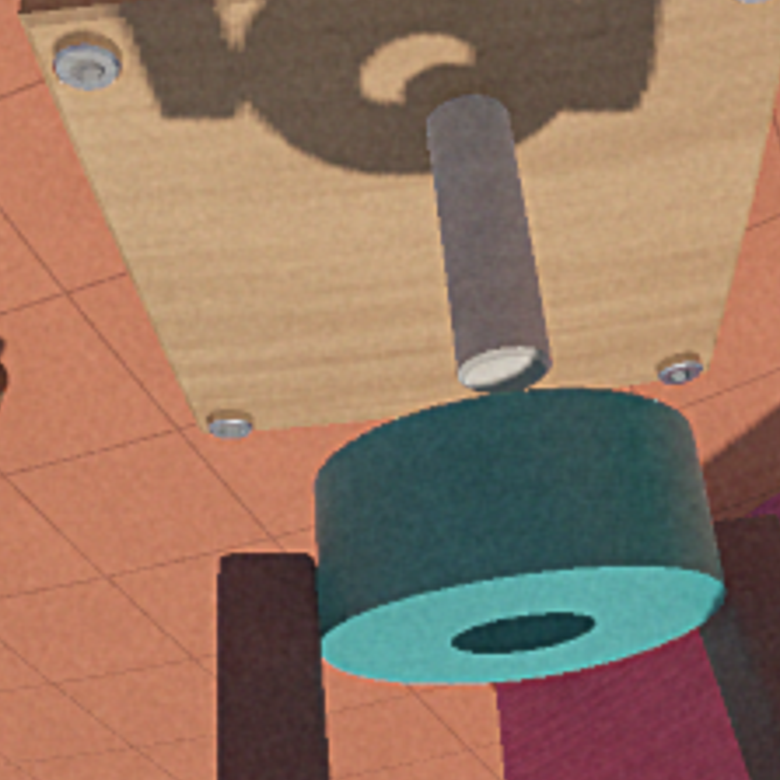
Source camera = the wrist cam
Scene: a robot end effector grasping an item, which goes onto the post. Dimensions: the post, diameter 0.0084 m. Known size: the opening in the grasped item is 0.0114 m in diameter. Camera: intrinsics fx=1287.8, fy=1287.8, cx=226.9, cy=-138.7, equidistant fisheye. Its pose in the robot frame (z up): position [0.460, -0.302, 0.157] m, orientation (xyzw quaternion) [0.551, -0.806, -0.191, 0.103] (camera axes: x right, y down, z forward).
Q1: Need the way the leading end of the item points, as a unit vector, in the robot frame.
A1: [0.25, -0.06, -0.97]
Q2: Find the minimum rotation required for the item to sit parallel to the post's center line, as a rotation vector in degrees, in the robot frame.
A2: [0, 0, 0]
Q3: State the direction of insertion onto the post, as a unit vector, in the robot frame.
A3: [0.25, -0.05, -0.97]
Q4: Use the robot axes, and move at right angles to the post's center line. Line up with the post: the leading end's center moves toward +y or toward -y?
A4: -y
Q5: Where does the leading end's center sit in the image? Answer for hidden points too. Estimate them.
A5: [504, 471]
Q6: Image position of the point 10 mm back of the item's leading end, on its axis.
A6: [517, 582]
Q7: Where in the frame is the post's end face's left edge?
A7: [465, 382]
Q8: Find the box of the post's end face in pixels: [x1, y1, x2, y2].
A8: [465, 356, 546, 394]
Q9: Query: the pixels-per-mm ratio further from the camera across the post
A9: 5.0
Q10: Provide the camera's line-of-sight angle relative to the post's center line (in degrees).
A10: 63 degrees
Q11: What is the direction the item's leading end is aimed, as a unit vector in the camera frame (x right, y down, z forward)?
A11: [0.00, -0.64, 0.77]
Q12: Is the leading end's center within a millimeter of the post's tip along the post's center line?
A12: No
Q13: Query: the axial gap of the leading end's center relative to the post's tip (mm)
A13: 9.5 mm
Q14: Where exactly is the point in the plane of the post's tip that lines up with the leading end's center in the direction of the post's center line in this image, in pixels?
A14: [492, 373]
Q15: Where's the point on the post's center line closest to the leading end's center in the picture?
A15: [519, 473]
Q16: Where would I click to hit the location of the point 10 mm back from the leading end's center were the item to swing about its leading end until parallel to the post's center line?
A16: [518, 582]
